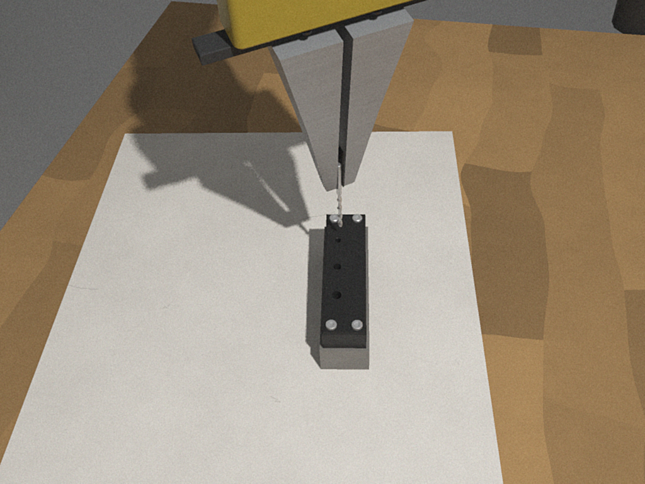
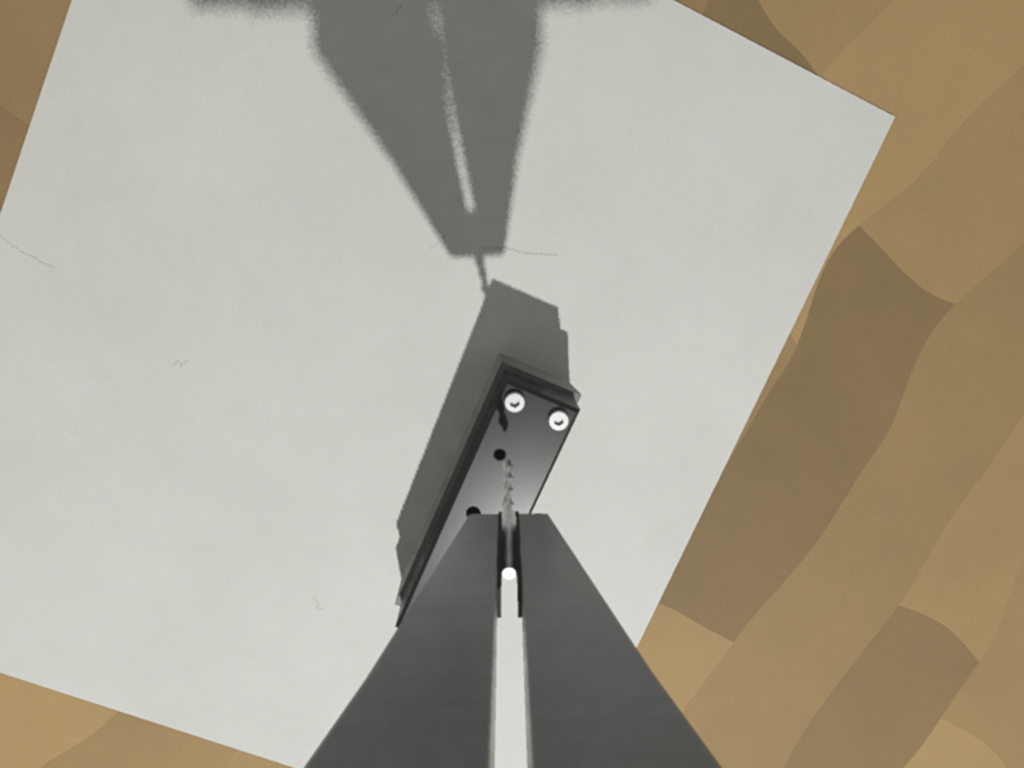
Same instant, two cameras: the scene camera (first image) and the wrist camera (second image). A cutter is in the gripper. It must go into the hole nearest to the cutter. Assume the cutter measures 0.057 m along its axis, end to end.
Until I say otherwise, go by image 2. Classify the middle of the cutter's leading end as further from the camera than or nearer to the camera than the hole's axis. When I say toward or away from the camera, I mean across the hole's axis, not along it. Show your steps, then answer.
Image 2: leading end at [508, 462], hole at [499, 454]
Image 1: leading end at [340, 225], hole at [337, 240]
Let g be the gap along the axis, d the offset away from image 2's camera, and s the offset to the right in image 2
s ≈ 2.5 mm
In image 2 it looks 2.3 mm out along the axis: 0.33 g + 0.94 d - 0.02 s = 2.3
In image 1 it looks 9.2 mm out along the axis: 0.64 g - 0.7 d + 0.3 s = 9.2
Solving: g = 11.5 mm, d = -1.5 mm
=> nearer

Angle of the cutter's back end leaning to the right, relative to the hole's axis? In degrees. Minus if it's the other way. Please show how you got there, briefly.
Leading end at [508, 462]
50 mm back along its center line: [508, 554]
If it were straight, that would be at [513, 542]
The difference has a component of 5.2 px to the left
At about 4.57 px/mm, that's 5.2 / 4.57 = 1.1 mm
Its back end leans asin(1.1 / 50) = 1° that way, so its leading end points to the right
=> -1

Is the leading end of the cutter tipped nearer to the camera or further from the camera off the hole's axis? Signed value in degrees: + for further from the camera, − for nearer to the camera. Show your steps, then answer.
If it were straight, the cutter would be seen about 20° from end-on
It's seen about 24° from end-on
Its back end leans 24 - 20 = 4° further from the camera, so its leading end points nearer to the camera
=> -4
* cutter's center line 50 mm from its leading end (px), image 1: [338, 172]
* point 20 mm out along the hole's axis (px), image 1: [337, 219]
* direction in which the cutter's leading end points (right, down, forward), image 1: [0.04, 0.59, 0.81]
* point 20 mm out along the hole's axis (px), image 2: [500, 478]
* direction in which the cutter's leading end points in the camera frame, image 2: [-0.02, -0.27, 0.96]
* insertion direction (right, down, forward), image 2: [-0.04, -0.21, 0.98]
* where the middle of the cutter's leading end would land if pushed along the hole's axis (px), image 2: [507, 449]
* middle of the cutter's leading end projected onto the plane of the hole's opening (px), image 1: [340, 237]
